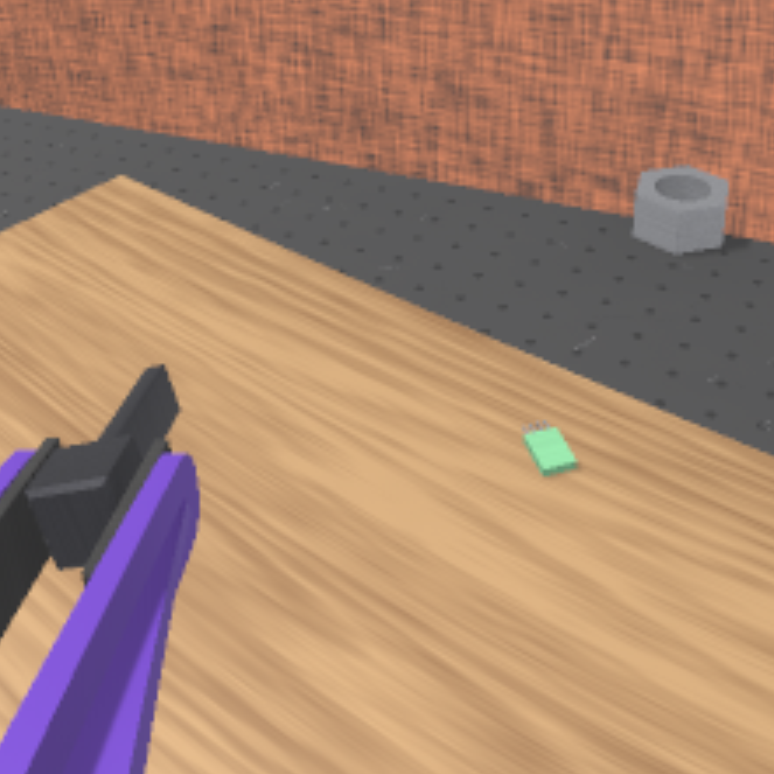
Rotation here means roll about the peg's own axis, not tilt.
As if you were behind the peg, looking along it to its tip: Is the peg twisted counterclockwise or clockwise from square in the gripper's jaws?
Counterclockwise

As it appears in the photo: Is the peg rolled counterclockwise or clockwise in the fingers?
Counterclockwise

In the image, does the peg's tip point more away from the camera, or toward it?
Away
